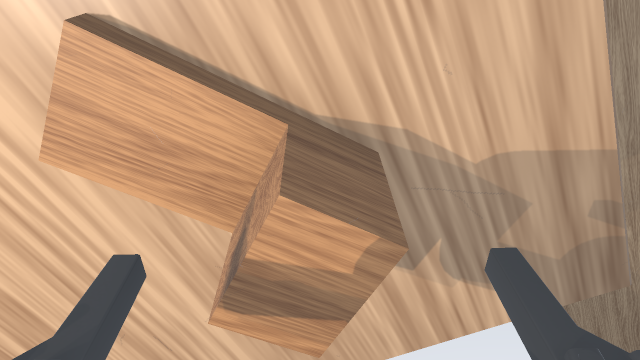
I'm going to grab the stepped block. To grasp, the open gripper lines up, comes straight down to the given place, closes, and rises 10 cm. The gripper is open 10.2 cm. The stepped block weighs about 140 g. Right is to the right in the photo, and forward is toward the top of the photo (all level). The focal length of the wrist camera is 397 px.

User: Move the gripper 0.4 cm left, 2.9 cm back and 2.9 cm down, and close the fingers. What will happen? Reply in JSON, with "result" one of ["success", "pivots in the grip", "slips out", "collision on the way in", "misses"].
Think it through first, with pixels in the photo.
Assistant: Open fingertips: (175, 269) and (433, 264)
Their height above the table: 3.9 cm
Way in: clear.
The fingers overlap it by 2.5 cm from their tips.
Width at the pads: 5.0 cm
Once gripped, the pads press on it about 10° from head-on.
Weight: about 140 g
Center of mass: (260, 198), 2.5 cm horizontally from the middle of where it's gripped
The pads can hold that.
Answer: {"result": "success"}

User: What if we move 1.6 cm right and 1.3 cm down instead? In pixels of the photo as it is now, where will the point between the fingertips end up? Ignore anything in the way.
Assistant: (364, 234)

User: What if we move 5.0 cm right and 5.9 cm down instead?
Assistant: (431, 165)

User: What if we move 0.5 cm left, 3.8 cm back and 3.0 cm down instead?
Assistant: (303, 281)

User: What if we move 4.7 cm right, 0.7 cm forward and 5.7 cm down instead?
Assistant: (429, 154)

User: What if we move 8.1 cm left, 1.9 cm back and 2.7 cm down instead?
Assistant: (99, 254)

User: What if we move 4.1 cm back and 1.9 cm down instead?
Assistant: (316, 307)
